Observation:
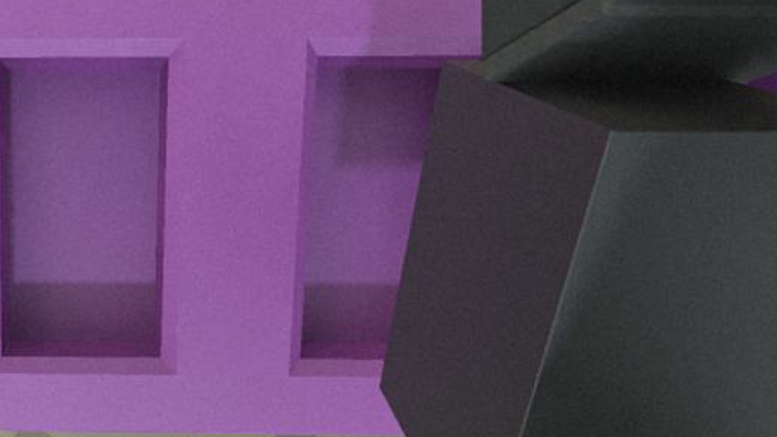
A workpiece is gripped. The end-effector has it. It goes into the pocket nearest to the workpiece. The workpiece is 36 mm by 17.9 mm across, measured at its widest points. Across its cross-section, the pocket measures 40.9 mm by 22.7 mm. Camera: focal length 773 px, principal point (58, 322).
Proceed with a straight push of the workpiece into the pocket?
Not yet. Swing the workpiece's rear end 17° up in the image, pivoting on its leading end. Move the workpiece 1.8 mm up in the image. Then guide it straight in.
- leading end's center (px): (496, 241)
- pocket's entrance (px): (398, 213)
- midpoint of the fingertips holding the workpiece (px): (611, 325)
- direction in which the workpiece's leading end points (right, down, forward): [0.09, -0.45, 0.89]
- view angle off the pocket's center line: 22°
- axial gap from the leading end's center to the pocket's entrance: 23.3 mm
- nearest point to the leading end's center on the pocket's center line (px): (488, 222)
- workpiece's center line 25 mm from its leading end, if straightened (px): (677, 267)
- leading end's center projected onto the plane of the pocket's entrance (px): (405, 227)
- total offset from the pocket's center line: 2.1 mm
